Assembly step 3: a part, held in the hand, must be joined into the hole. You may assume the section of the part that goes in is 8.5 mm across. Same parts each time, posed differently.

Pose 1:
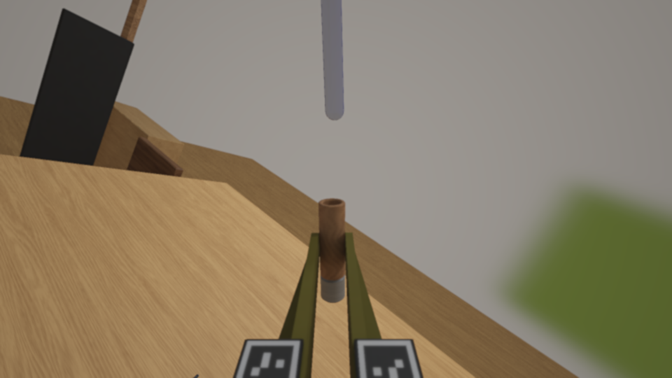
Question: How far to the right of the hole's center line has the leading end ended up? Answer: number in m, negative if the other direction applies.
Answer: 0.0018

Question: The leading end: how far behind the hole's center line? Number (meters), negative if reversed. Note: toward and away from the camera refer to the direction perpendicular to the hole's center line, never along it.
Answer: -0.0032

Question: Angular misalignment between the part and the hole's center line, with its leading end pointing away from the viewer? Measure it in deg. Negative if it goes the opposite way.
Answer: -1.6
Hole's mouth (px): [331, 201]
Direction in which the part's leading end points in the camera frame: [0.03, 0.97, 0.25]
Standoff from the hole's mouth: 0.0398 m

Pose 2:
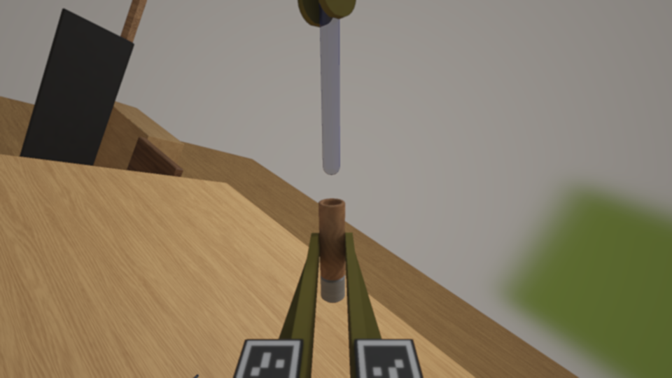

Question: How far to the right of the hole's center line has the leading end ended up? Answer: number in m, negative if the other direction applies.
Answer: 0.0000

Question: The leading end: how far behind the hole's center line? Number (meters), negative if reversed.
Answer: 0.0000

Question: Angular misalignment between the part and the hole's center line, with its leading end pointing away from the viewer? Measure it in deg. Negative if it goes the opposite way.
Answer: 0.0
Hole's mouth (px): [331, 201]
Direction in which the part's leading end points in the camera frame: [0.01, 0.96, 0.28]
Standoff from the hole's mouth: 0.0140 m

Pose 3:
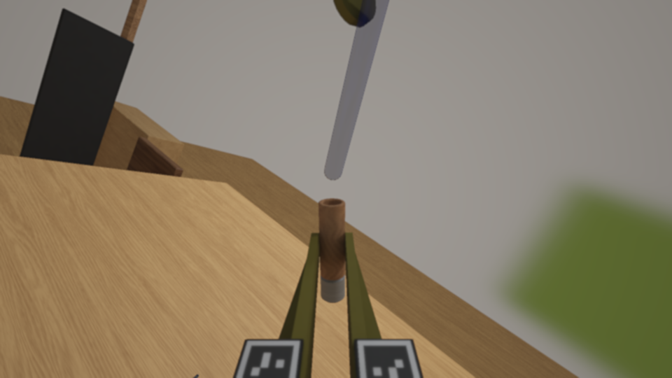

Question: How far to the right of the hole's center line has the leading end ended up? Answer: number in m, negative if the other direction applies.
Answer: -0.0001

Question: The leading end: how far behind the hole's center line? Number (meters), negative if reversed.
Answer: -0.0053

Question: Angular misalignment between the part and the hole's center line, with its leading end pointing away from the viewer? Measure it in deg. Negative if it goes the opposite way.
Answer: 19.4
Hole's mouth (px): [331, 201]
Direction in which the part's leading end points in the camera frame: [-0.21, 0.80, 0.57]
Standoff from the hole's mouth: 0.0133 m

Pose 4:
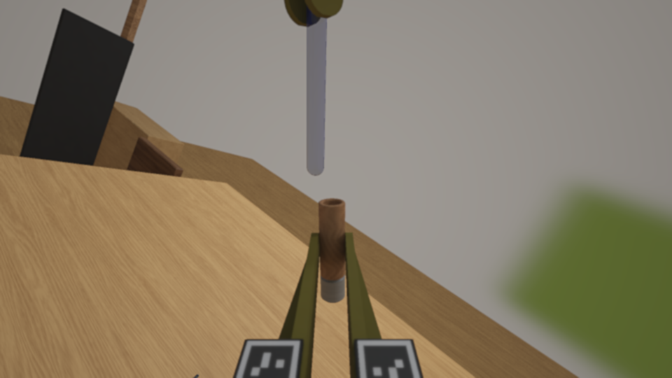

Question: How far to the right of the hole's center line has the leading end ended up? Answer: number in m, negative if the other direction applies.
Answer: -0.0079

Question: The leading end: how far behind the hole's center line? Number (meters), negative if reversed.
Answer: 0.0006

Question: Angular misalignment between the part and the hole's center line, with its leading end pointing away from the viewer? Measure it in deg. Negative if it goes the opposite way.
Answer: 1.3
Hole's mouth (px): [331, 201]
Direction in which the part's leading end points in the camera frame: [-0.03, 0.95, 0.30]
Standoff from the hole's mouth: 0.0137 m

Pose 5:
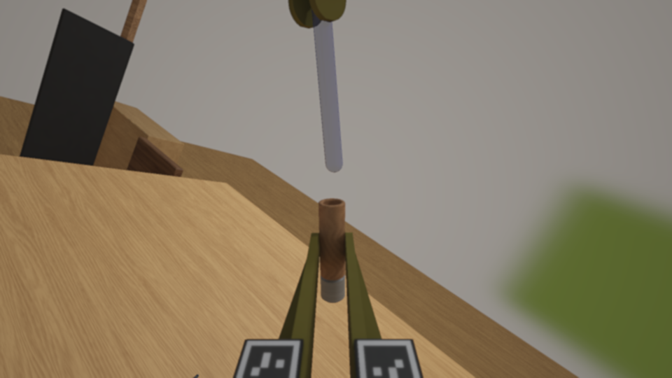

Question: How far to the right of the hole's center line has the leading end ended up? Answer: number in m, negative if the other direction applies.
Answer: 0.0016

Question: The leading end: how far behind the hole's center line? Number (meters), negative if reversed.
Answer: -0.0002

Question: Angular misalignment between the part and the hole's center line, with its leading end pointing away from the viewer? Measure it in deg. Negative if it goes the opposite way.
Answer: -4.7
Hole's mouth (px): [331, 201]
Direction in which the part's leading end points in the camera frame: [0.08, 0.98, 0.20]
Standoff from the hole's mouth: 0.0153 m

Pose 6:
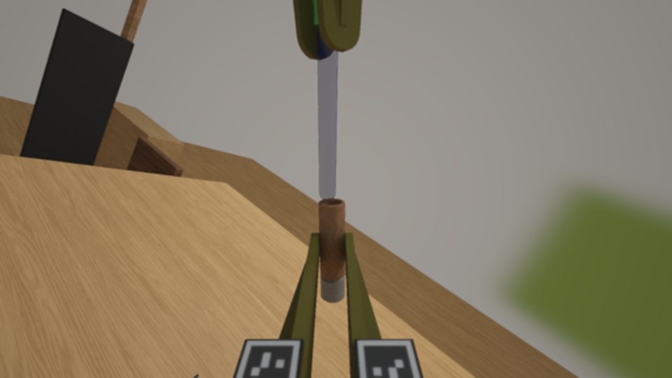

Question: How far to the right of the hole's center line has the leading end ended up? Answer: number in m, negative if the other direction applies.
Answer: -0.0022

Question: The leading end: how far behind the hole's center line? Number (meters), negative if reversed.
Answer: 0.0025

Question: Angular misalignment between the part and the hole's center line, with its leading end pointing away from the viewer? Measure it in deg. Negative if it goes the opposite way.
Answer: 8.4
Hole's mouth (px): [331, 201]
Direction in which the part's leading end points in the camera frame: [-0.01, 0.91, 0.41]
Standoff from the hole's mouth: 0.0003 m

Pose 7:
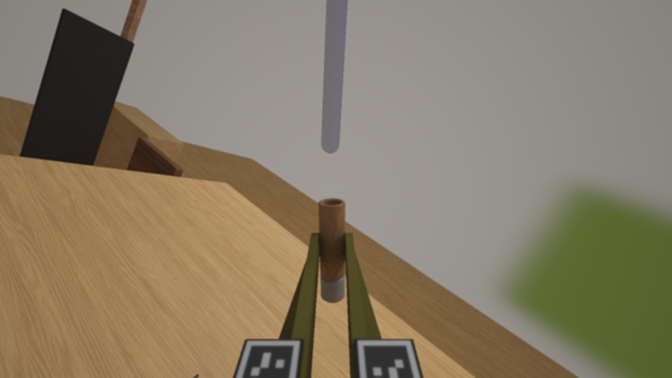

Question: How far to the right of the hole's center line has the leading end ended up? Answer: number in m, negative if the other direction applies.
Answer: -0.0006

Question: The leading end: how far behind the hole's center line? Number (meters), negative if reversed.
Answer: -0.0013

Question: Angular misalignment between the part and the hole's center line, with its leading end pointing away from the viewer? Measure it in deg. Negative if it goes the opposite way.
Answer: 2.3
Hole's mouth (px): [331, 201]
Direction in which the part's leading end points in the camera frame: [-0.05, 0.95, 0.31]
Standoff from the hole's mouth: 0.0248 m

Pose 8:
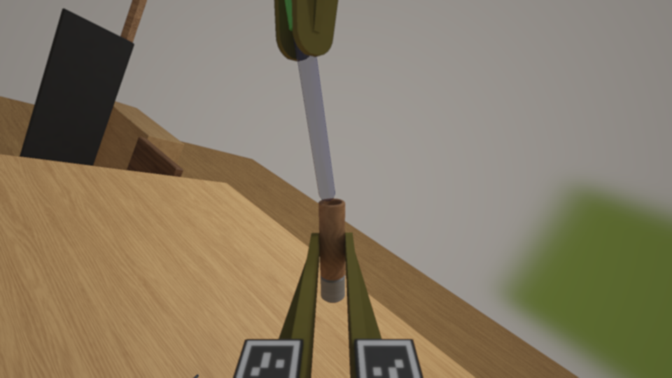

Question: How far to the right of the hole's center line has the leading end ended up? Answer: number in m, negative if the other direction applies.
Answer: -0.0019

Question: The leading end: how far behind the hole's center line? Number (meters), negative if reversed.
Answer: 0.0012

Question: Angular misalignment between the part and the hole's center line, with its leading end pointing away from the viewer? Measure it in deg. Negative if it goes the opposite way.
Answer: 4.2
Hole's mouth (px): [331, 201]
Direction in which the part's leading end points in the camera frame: [0.13, 0.93, 0.35]
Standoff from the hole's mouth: 0.0005 m
